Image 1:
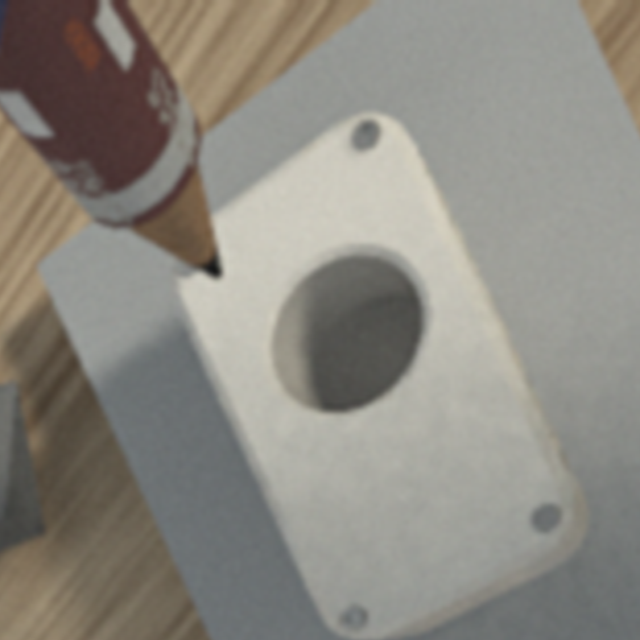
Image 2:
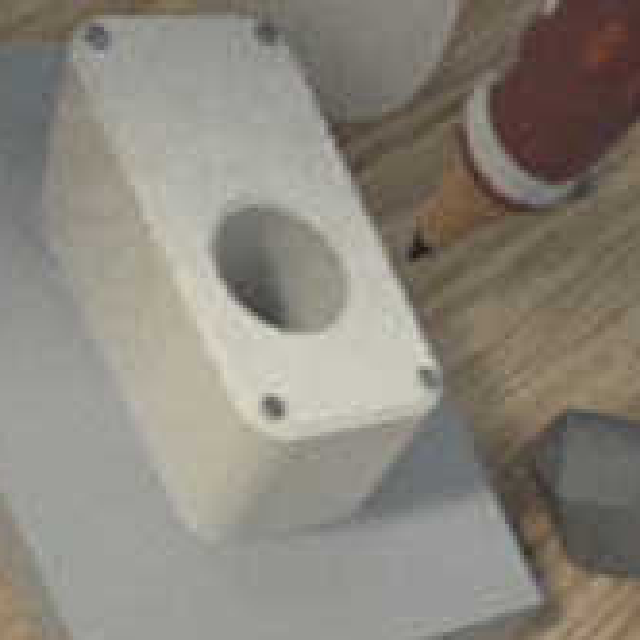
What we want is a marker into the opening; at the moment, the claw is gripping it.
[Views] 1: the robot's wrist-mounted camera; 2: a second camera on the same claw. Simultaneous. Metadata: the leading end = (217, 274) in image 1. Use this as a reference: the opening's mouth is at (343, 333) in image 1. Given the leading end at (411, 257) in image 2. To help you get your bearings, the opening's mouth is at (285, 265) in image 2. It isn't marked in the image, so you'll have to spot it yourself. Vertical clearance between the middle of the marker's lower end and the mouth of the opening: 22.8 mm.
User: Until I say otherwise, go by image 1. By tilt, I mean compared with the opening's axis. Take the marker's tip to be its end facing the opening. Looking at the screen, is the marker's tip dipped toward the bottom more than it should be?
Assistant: Yes

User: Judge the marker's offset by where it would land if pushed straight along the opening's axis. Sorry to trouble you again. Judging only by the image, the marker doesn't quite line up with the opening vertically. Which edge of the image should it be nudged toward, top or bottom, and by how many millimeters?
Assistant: Bottom, 7.3 mm

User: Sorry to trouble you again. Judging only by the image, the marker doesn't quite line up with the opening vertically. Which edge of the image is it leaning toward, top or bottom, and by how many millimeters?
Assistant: Top, 7.3 mm

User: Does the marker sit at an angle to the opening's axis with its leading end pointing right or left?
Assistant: right
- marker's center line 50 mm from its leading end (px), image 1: (112, 125)
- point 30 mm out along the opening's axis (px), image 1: (306, 303)
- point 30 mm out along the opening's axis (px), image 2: (336, 158)
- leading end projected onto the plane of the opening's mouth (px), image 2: (368, 328)
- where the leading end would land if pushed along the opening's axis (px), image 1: (252, 298)

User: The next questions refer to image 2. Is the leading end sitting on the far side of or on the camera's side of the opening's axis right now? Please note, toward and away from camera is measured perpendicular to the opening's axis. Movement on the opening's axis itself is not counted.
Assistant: camera's side

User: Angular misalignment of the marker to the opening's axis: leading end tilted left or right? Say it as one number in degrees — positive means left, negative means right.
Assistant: 6

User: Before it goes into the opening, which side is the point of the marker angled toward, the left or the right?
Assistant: It's angled toward the left.

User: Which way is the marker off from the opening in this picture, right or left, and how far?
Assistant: Right, 18.3 mm

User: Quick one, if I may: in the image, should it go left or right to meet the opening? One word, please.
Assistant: left
